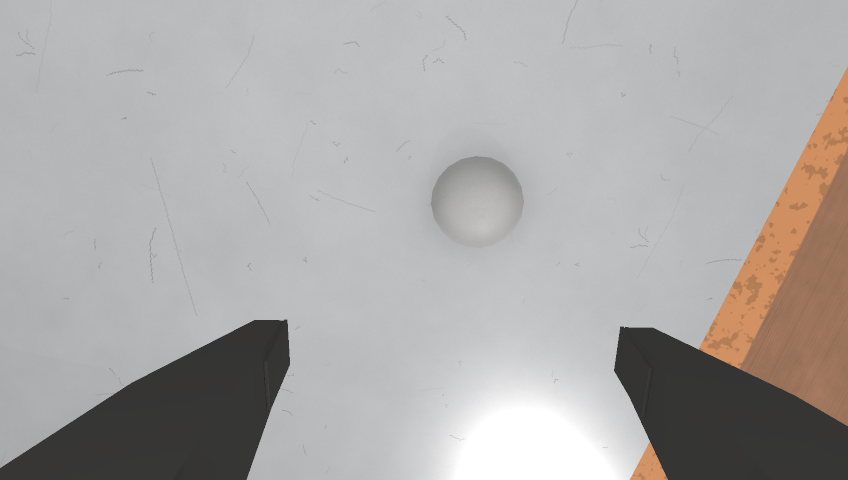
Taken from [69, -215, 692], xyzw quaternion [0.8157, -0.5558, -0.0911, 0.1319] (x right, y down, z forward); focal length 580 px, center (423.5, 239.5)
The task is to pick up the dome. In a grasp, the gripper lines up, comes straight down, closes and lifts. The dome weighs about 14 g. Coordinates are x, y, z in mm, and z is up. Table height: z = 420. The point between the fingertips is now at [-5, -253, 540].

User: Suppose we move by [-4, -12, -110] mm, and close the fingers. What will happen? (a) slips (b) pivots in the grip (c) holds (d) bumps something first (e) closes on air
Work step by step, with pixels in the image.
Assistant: Open fingertips: [361, 245] and [562, 249]
Their height above the table: 11 mm
Way in: clear.
The fingers overlap it by 8 mm from their tips.
They meet a corner or a slope.
That's too steep for friction to hold.
Answer: a
